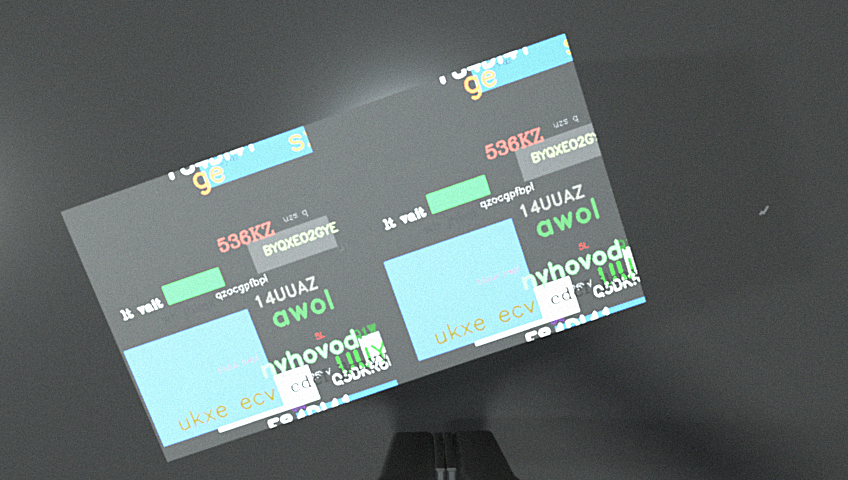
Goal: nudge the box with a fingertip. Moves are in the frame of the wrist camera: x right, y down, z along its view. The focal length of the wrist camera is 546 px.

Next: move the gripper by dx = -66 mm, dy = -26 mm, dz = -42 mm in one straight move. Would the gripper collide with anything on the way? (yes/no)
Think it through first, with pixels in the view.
Path of the gripper's tip: (442, 453) to (9, 389)
Height above the table: 8 mm to 45 mm
After 29 mm, a finger hits the box at (259, 429).
Answer: yes
